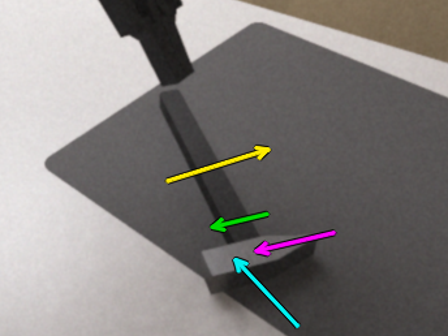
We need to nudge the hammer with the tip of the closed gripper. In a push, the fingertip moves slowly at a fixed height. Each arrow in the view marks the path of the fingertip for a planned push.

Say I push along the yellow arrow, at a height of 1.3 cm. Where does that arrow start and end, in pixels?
From (167, 180) to (267, 149)

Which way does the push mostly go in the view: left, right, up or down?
right

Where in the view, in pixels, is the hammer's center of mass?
(244, 246)

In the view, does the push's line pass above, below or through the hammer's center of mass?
Above it

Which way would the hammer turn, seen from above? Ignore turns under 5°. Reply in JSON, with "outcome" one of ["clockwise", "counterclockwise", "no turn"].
{"outcome": "clockwise"}
